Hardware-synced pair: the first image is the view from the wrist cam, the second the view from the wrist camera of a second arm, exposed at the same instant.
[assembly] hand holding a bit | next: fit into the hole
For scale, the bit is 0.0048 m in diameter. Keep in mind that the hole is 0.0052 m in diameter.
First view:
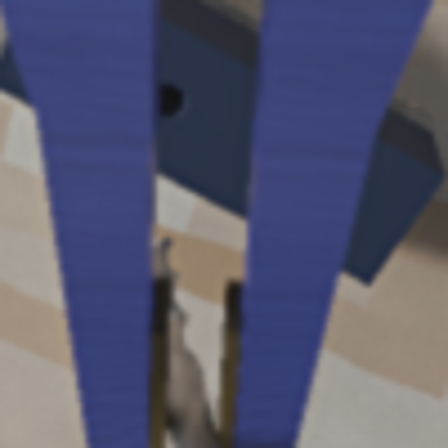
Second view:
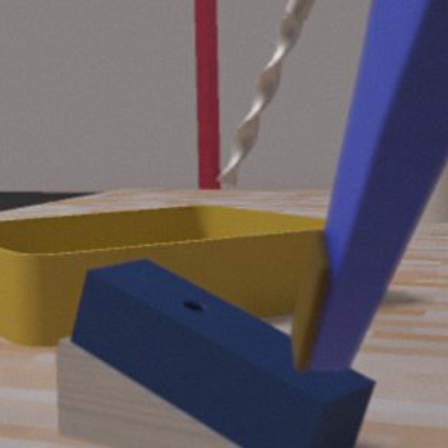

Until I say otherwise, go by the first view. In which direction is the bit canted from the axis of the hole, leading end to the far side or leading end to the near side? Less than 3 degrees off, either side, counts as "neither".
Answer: Far side

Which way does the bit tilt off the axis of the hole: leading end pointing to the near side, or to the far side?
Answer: Far side

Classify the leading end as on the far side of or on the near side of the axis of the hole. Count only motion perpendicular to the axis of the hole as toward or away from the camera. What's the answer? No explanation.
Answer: Far side

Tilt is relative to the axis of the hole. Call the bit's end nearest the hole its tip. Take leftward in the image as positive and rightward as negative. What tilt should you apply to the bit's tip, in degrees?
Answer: -6.3°

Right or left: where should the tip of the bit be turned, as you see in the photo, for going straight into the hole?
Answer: right
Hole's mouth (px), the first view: [167, 101]
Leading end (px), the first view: [156, 247]
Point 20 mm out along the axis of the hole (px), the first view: [161, 152]
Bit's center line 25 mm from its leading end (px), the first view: [172, 327]
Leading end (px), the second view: [226, 182]
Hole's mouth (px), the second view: [195, 306]
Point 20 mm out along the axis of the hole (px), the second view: [217, 226]
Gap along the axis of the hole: 32.6 mm
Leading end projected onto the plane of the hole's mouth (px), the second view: [189, 319]
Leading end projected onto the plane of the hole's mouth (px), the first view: [166, 154]

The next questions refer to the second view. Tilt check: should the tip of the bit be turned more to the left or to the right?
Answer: right
